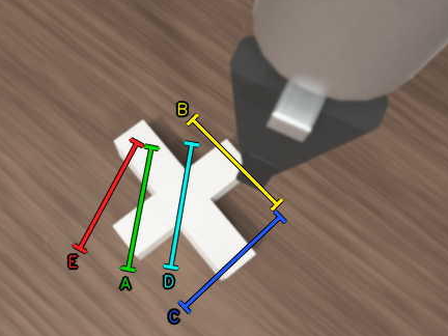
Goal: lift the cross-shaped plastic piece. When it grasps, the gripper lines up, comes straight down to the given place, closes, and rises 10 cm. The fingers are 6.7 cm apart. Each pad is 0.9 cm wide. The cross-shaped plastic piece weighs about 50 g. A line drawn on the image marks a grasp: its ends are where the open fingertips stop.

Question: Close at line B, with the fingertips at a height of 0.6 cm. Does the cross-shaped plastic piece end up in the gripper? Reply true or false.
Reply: true
